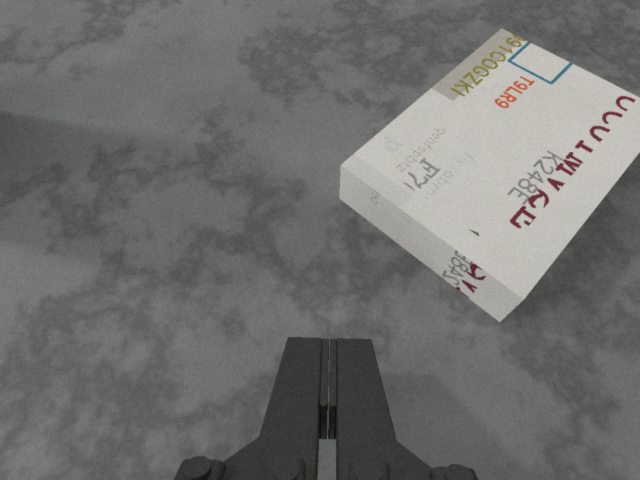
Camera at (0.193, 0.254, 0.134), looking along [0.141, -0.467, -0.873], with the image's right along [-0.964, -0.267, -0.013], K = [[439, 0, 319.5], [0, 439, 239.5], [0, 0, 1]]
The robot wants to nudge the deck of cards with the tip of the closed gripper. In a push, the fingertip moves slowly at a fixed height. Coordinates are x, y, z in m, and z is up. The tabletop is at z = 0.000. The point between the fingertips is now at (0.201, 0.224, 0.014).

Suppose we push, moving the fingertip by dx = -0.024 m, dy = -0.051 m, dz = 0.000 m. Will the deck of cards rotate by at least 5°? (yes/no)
no
